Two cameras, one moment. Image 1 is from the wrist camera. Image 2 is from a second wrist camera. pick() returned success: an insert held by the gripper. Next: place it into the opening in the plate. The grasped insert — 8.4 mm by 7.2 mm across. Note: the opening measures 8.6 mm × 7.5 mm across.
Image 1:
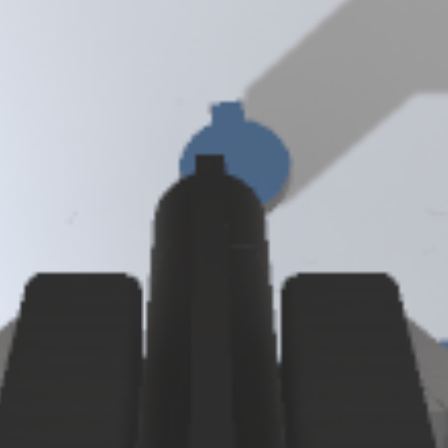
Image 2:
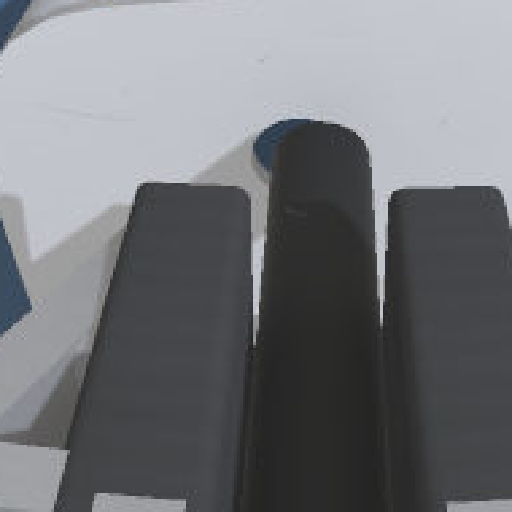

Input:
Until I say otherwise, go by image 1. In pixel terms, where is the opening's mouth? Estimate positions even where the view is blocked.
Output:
x=235, y=171

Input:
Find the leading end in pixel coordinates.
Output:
x=209, y=221

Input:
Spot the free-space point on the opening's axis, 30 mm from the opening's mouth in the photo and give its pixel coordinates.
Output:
x=246, y=404

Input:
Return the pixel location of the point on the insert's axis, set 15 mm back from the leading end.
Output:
x=210, y=330

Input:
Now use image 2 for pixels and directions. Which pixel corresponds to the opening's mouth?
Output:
x=299, y=158

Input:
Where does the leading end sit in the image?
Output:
x=321, y=159

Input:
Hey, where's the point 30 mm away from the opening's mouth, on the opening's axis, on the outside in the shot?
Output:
x=285, y=454

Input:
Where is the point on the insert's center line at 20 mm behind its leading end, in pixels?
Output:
x=318, y=347

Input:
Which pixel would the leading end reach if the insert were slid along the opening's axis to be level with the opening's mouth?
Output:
x=321, y=136

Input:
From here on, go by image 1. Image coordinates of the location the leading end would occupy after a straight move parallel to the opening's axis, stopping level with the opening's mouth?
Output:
x=209, y=201

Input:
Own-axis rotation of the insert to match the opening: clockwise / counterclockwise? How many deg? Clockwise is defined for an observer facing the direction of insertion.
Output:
counterclockwise, 8 deg

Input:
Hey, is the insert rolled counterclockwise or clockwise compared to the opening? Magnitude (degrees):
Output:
clockwise, 8 deg

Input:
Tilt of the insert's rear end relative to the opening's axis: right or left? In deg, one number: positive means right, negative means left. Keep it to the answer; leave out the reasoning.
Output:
0

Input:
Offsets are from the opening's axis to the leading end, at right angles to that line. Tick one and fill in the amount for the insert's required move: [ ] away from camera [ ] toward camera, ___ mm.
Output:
Toward camera, 2 mm

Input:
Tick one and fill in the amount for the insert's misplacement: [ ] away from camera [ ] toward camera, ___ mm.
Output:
Away from camera, 2 mm

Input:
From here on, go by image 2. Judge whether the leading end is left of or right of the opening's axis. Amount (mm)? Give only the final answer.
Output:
right, 2 mm

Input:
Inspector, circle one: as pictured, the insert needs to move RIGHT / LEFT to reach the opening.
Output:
Left
